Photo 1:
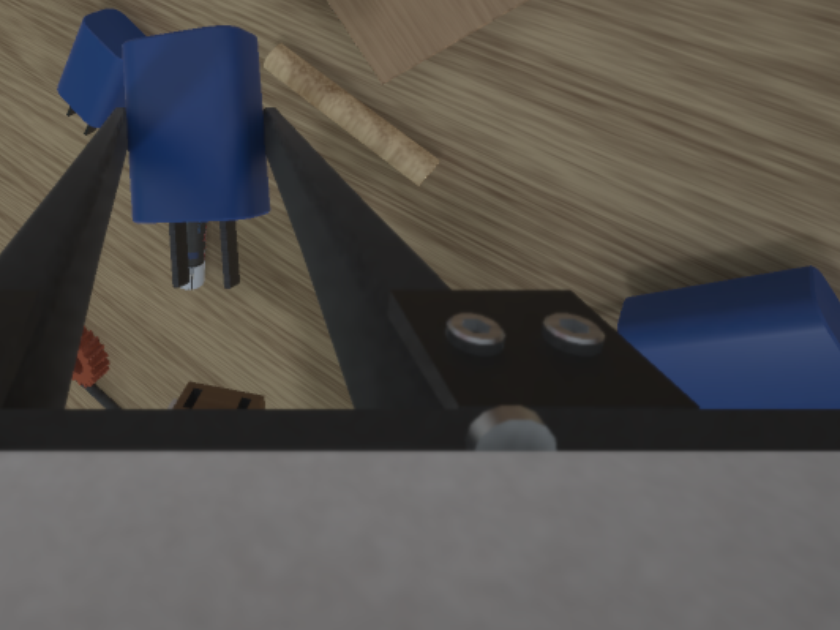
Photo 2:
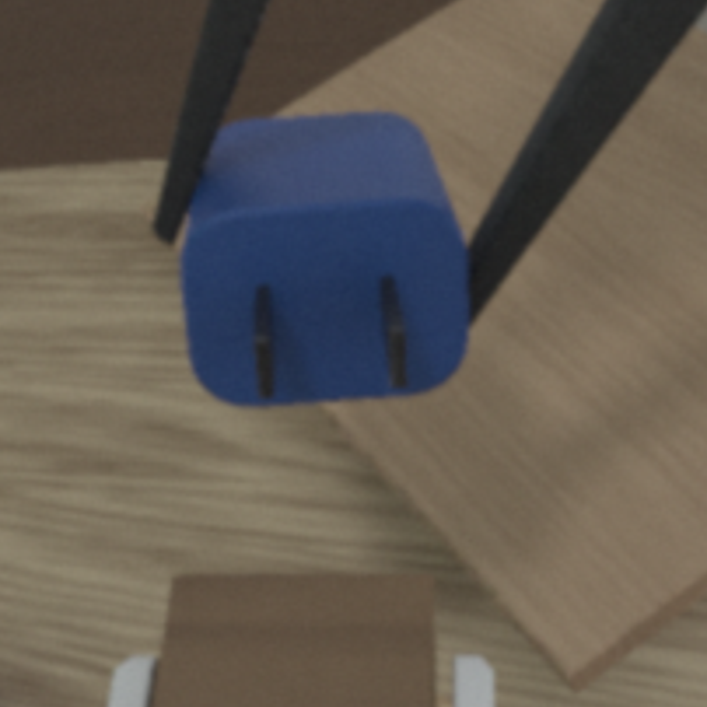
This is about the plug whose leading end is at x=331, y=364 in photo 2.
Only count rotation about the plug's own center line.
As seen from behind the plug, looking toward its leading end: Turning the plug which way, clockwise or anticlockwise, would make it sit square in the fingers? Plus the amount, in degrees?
25.2 degrees anticlockwise

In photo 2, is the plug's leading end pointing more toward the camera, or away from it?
Toward
